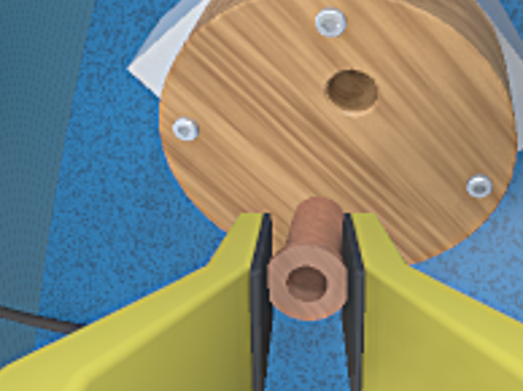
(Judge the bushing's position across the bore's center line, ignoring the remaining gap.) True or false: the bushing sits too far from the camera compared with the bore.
True
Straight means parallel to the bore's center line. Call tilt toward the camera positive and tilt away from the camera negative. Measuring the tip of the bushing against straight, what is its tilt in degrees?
-22°
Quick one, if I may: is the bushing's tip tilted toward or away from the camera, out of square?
Away
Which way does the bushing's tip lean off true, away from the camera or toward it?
Away
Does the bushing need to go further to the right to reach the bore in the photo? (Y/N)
Y
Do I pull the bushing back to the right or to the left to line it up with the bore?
right
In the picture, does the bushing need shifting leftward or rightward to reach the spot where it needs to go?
It needs shifting rightward.
